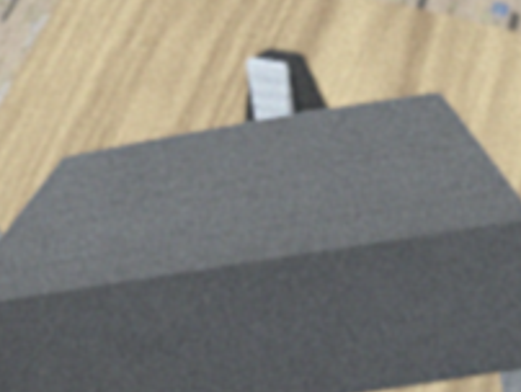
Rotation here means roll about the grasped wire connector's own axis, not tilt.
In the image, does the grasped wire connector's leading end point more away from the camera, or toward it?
away
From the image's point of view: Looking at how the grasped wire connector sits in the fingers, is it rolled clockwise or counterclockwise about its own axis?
counterclockwise
